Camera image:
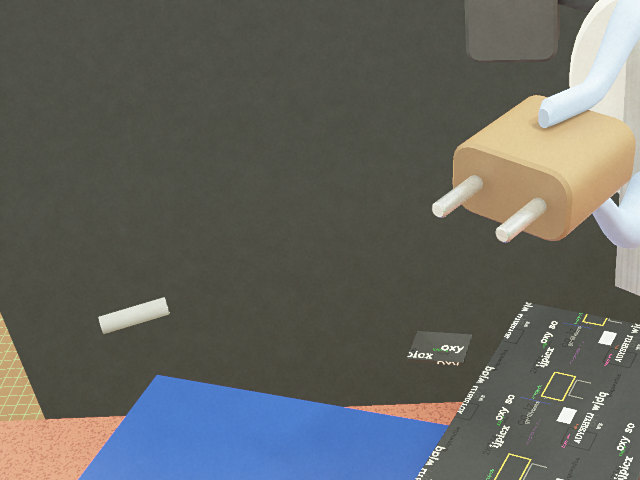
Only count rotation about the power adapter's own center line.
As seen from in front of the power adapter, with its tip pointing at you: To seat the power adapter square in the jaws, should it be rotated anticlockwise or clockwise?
Anticlockwise

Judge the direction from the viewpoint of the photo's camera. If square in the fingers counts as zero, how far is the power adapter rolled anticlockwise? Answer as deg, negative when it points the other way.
-6

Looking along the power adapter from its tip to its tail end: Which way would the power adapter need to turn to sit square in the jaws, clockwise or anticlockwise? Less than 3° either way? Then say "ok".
Anticlockwise
